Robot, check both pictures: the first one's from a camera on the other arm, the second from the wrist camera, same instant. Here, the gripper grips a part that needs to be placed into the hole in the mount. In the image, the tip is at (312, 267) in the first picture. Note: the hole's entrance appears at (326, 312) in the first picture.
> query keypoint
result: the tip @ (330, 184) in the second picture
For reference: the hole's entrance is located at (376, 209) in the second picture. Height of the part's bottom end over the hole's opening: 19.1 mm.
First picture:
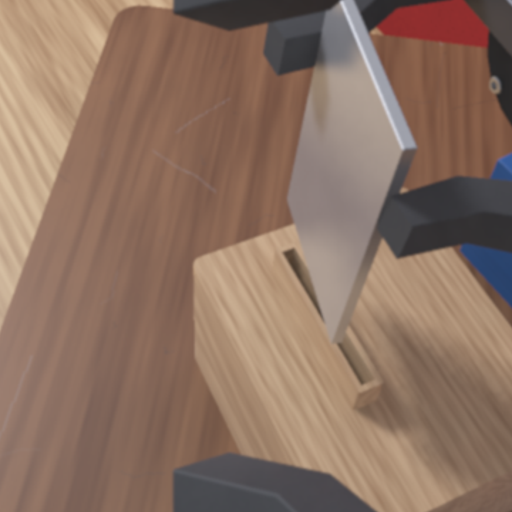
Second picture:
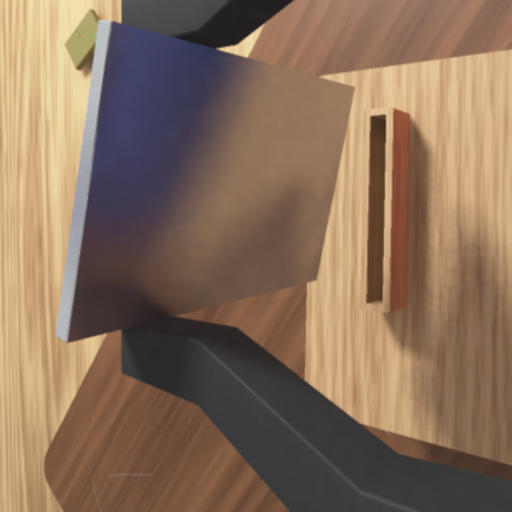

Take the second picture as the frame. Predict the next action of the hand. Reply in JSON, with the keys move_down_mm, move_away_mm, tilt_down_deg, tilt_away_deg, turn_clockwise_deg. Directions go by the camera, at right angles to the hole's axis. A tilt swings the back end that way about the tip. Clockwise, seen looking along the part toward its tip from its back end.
{"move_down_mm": 5.6, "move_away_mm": -4.3, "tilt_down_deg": -3, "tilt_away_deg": 2, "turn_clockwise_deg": -12}
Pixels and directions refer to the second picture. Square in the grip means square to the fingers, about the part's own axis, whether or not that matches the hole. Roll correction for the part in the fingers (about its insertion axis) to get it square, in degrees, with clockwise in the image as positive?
-12°
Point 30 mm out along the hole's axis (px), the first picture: (338, 256)
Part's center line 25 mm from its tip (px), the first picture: (326, 217)
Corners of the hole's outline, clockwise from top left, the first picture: (281, 251), (294, 247), (375, 379), (361, 385)
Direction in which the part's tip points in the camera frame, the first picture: [-0.10, 0.56, 0.82]
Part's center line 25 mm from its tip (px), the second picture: (279, 185)
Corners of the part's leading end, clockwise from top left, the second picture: (344, 85), (355, 87), (317, 280), (306, 276)
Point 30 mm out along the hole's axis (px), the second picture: (322, 206)
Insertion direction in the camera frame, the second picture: [0.67, 0.05, 0.74]
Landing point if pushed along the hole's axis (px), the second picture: (363, 188)
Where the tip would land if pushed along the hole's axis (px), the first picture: (306, 302)
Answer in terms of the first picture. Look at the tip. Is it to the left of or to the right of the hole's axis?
Left
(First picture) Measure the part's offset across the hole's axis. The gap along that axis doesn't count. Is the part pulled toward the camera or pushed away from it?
pushed
